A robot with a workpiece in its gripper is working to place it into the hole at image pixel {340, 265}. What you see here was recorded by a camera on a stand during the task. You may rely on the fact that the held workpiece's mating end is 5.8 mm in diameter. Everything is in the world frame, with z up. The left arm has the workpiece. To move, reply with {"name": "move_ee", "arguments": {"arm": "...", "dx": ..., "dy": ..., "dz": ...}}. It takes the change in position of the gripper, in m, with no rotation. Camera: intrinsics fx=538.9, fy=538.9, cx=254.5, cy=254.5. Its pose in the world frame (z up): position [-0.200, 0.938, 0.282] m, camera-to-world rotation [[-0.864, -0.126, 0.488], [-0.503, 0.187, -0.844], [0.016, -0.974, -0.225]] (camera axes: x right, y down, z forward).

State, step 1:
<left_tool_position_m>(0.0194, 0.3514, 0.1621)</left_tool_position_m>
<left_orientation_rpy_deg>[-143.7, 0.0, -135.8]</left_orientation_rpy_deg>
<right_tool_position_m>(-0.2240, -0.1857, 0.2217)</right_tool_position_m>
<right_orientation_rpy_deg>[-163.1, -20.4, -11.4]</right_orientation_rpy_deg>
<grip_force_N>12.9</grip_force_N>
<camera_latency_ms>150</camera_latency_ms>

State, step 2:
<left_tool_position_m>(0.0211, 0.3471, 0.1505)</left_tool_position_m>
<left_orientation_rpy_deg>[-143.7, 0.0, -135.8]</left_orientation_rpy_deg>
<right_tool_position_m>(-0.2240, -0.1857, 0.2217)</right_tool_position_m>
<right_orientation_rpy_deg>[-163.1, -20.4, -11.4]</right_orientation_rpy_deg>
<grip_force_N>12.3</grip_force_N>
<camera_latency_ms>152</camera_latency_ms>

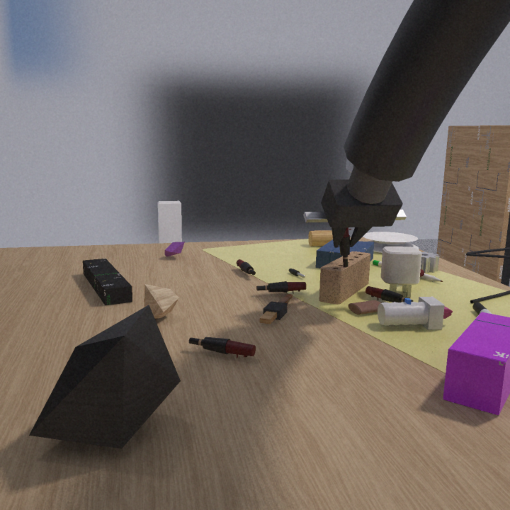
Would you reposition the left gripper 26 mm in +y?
{"name": "move_ee", "arguments": {"arm": "left", "dx": 0.0000, "dy": 0.0260, "dz": 0.0000}}
